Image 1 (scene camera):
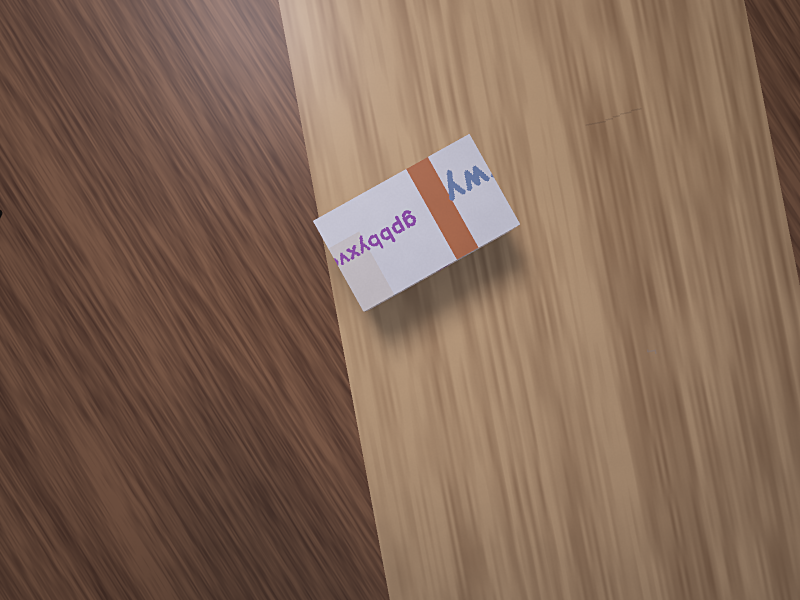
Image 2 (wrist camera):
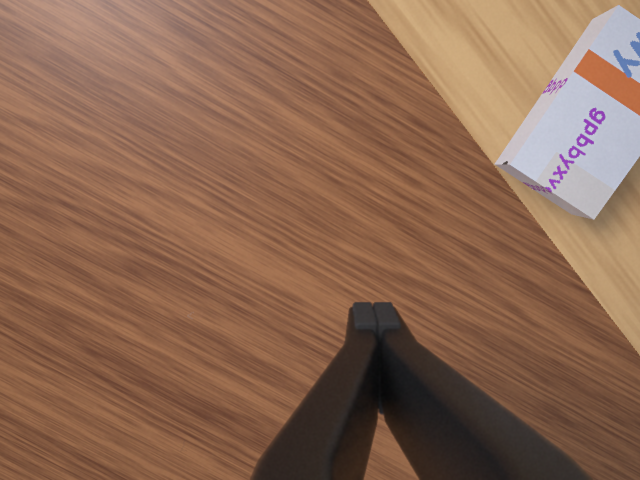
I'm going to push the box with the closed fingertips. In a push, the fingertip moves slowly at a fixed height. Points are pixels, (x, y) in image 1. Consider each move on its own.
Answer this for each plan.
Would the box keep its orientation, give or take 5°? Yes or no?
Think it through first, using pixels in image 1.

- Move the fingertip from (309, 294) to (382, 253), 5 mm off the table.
Center of mass: (415, 226)
Looking along the push, its line passes 3 mm right of the center of mass.
That leaves almost no lever to turn it.
Answer: Yes

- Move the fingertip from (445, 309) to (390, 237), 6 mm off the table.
Center of mass: (415, 226)
Looking along the push, its line passes 11 mm left of the center of mass.
Pushing on the left turns it clockwise.
Answer: No

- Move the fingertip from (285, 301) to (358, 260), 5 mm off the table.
Center of mass: (415, 226)
The line of the push goes through the center of mass.
That leaves almost no lever to turn it.
Answer: Yes

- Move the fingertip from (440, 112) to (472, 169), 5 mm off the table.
Center of mass: (415, 226)
Looking along the push, its line passes 36 mm left of the center of mass.
Pushing on the left turns it clockwise.
Answer: No

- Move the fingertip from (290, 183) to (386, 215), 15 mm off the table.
Center of mass: (415, 226)
The line of the push goes through the center of mass.
The fingertip meets that side 42° from head-on, so it slides along it, and the force ends up right of the center of mass.
That turns it counterclockwise.
Answer: No

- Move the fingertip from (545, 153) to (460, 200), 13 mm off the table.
Center of mass: (415, 226)
The line of the push goes through the center of mass.
That leaves almost no lever to turn it.
Answer: Yes
